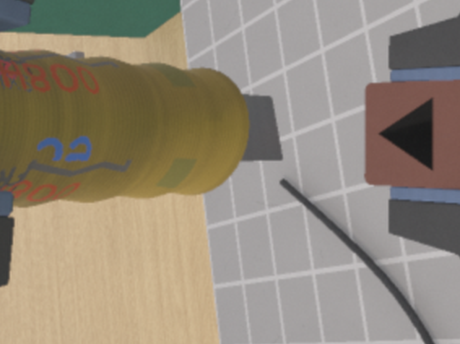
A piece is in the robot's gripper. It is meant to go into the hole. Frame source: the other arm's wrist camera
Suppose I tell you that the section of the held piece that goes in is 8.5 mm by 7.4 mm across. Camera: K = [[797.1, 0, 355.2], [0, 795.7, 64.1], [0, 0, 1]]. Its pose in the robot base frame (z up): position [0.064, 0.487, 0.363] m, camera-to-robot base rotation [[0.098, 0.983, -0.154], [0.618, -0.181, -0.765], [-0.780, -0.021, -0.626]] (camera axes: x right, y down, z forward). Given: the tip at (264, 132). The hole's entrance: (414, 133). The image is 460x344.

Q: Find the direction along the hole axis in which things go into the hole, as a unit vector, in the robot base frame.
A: [0.00, -0.32, -0.95]

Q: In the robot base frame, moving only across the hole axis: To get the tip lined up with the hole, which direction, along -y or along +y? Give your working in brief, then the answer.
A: Move toward the bottom of the picture ≈ 0.0 mm, along [0.99, -0.12, 0.04]
Move to the far side ≈ -12.3 mm, along [-0.13, -0.94, 0.32]
y: 0.0 × -0.12 + -12.3 × -0.94 = 11.6 mm
Answer: +y

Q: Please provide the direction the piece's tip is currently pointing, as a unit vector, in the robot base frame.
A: [0.01, -0.30, -0.95]

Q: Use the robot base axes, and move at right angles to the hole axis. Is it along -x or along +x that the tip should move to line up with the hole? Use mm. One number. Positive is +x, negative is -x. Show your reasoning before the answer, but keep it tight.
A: Move toward the bottom of the picture ≈ 0.0 mm, along [0.99, -0.12, 0.04]
Move to the far side ≈ -12.3 mm, along [-0.13, -0.94, 0.32]
x: 0.0 × 0.99 + -12.3 × -0.13 = 1.6 mm
Answer: 1.6

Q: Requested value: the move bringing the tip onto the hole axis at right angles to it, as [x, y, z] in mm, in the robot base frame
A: [1.6, 11.6, -3.9]

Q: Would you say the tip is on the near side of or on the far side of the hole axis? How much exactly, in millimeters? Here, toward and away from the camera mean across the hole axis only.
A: far side, 12.3 mm

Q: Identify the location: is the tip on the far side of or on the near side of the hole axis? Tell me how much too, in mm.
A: far side, 12.3 mm

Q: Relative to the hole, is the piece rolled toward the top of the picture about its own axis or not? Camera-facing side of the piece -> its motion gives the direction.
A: yes

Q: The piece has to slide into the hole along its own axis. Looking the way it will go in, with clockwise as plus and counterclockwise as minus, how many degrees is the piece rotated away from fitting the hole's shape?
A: -14°

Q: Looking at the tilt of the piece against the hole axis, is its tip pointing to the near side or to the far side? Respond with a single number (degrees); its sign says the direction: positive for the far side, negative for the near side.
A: -1
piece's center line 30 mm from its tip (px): (69, 128)
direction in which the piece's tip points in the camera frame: [0.56, 0.08, 0.83]
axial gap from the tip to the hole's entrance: 18.4 mm
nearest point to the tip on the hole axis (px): (342, 133)
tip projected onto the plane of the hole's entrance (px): (342, 133)
